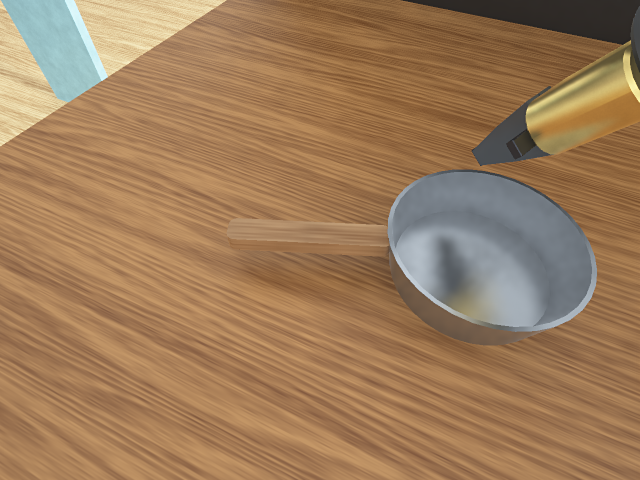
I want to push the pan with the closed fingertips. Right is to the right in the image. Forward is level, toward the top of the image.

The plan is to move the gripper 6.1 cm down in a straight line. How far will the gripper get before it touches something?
About 1.5 cm
